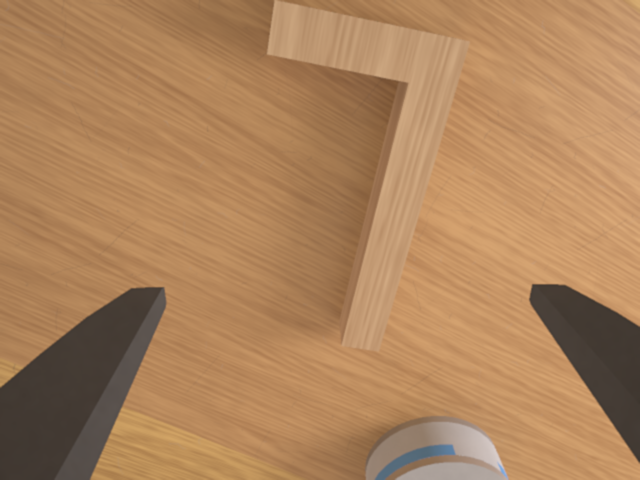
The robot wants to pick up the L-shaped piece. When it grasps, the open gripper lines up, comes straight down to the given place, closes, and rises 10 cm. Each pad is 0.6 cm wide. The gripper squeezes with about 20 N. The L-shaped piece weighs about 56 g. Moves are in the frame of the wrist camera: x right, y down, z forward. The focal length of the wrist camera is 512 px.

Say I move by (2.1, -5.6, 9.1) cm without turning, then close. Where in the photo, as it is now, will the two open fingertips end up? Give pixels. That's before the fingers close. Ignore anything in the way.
(275, 146) and (493, 145)

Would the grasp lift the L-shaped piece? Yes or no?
Yes

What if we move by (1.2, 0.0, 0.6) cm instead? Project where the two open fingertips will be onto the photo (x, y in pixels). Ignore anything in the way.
(217, 292) and (565, 289)

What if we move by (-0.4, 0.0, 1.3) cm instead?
(165, 290) and (497, 287)
